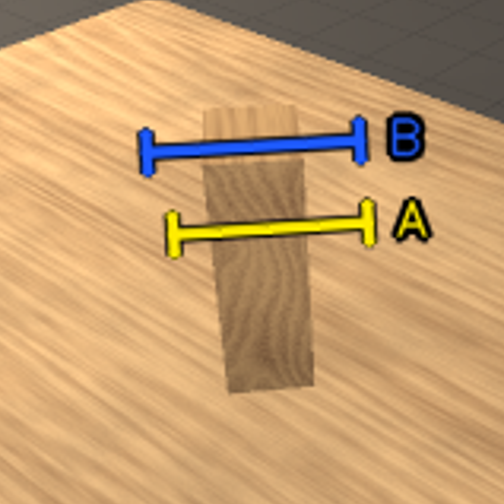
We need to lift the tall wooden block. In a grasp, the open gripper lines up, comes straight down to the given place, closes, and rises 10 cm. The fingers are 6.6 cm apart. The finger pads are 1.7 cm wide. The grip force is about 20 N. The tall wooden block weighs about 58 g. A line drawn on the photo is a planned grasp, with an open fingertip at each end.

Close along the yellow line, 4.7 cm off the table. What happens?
It's held firmly, and lifts cleanly.
